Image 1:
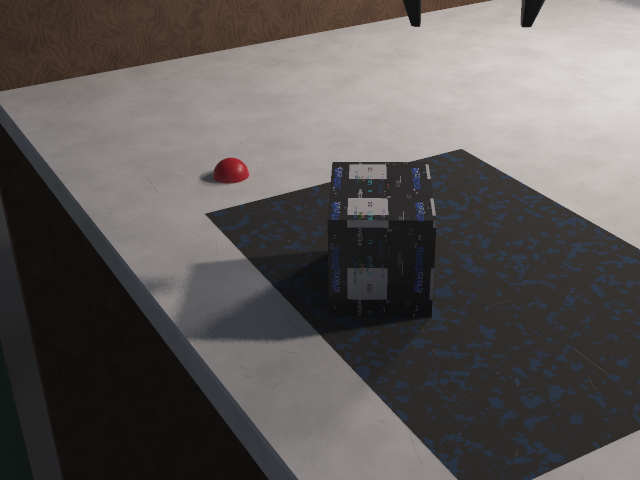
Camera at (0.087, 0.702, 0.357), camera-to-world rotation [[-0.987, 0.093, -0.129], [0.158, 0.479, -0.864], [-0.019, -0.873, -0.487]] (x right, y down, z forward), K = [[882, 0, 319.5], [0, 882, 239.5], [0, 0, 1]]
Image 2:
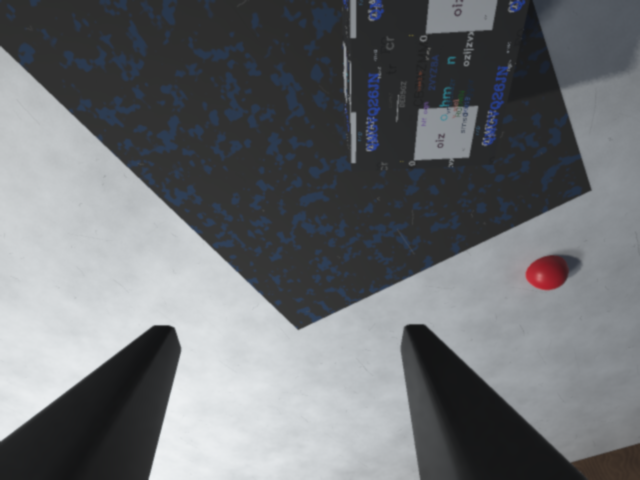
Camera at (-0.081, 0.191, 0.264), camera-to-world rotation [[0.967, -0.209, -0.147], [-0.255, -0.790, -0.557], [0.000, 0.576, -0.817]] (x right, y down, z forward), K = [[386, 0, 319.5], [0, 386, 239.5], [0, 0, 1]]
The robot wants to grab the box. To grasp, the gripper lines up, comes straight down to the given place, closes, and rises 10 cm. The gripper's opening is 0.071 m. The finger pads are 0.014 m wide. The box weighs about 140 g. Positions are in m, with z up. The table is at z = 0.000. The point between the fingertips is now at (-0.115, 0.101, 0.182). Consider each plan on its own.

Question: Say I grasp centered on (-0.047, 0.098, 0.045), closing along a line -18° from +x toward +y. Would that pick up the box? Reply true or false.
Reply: false

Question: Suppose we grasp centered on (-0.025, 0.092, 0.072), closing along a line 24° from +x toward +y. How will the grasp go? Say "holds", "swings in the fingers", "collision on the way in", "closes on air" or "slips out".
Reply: slips out

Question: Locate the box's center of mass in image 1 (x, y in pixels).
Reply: (380, 236)

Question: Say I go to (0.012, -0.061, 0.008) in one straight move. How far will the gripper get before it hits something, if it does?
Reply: About 0.261 m
